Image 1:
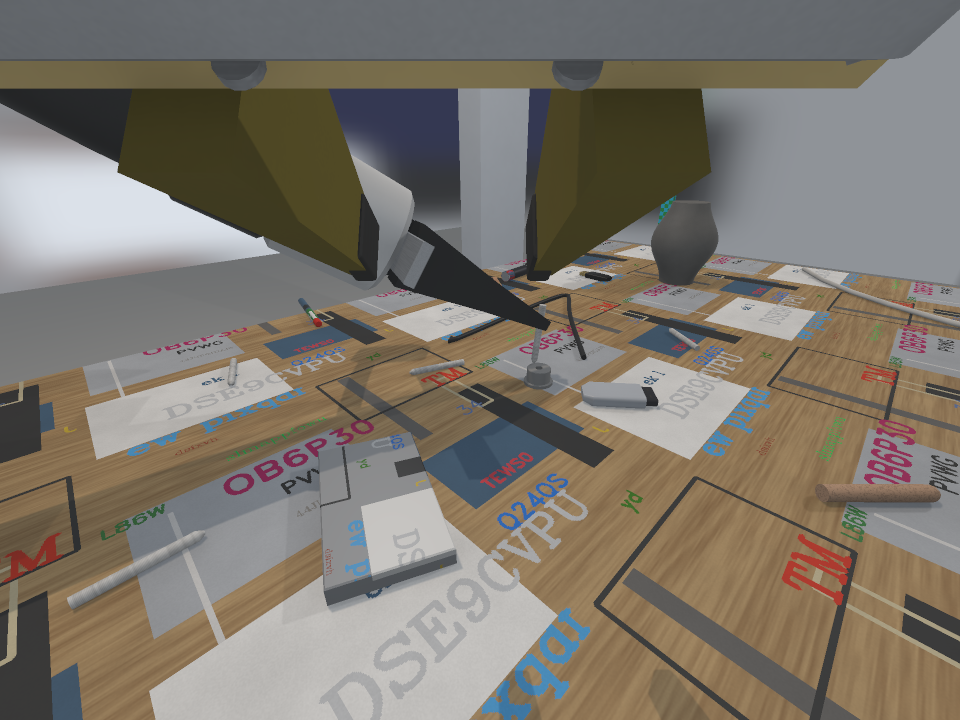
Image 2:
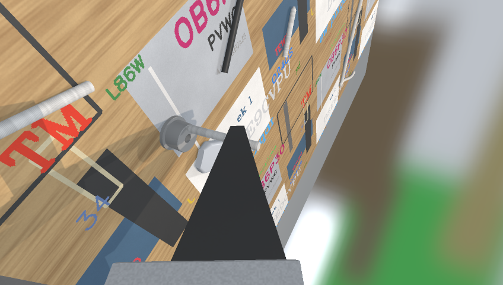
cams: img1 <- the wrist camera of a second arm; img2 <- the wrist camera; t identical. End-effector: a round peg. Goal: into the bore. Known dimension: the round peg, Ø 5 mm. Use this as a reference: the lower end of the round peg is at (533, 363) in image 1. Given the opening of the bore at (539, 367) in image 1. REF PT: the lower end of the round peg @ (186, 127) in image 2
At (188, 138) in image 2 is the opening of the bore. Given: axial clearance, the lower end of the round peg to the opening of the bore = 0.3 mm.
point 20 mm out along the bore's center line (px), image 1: (540, 343)
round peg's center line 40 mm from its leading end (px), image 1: (541, 312)
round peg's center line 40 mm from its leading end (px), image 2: (248, 143)
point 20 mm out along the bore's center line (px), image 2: (214, 149)
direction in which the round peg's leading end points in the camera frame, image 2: [-0.92, -0.23, 0.32]
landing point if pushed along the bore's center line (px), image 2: (186, 127)
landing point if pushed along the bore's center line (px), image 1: (533, 363)

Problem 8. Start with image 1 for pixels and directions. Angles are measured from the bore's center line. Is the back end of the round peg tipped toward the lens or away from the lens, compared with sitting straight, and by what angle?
Away from the lens, 5°

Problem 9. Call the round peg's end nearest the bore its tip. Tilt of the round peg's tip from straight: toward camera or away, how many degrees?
Toward, 5°

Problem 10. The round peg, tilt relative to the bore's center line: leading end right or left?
left

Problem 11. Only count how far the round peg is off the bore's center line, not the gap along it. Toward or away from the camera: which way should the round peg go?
Toward the camera

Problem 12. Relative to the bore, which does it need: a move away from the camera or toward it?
toward
